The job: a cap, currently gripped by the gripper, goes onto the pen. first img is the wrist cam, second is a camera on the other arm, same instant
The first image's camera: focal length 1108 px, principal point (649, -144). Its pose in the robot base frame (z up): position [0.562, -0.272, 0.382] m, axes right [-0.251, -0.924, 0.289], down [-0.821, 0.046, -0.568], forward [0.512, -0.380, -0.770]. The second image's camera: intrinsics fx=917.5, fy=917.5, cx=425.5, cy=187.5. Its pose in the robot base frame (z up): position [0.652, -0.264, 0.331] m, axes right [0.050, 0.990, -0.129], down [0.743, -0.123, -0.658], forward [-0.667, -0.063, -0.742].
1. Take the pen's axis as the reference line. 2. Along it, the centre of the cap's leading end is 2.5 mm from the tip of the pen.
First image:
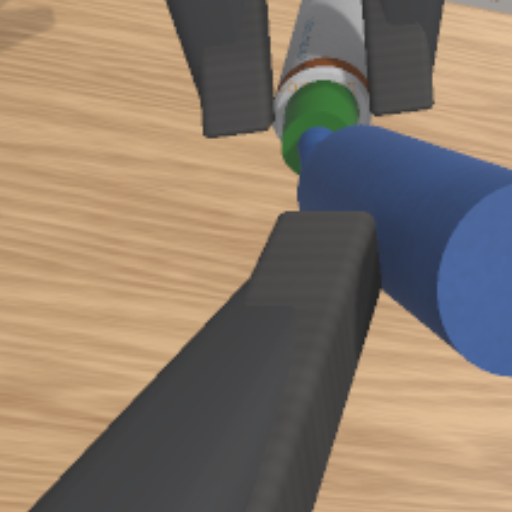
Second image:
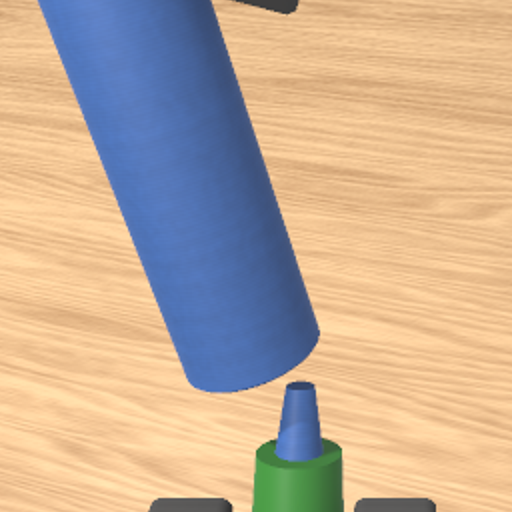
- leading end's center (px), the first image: (357, 185)
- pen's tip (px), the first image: (314, 168)
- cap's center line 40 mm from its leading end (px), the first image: (476, 249)
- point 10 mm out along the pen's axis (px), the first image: (308, 207)
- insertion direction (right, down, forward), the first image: [-0.23, -0.14, 0.96]
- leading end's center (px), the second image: (254, 354)
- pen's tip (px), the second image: (300, 385)
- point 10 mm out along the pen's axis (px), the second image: (302, 283)
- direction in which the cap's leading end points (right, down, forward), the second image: [0.24, 0.91, 0.34]
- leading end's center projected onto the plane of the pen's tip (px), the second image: (254, 378)
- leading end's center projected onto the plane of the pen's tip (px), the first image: (358, 176)
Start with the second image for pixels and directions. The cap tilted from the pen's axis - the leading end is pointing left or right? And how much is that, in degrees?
right, 18 deg
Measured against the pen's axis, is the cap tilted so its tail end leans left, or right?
left
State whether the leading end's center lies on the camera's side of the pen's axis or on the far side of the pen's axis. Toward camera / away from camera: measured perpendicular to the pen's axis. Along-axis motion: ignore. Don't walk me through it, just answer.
far side
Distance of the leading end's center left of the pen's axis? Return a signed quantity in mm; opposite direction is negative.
+4.4
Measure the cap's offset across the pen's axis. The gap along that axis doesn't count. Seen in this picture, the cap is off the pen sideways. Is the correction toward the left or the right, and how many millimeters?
Toward the right, 4.4 mm
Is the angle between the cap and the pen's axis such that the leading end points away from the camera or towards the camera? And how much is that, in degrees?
away, 12 deg
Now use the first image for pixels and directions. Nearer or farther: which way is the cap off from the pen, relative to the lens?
Farther
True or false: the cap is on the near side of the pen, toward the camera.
False
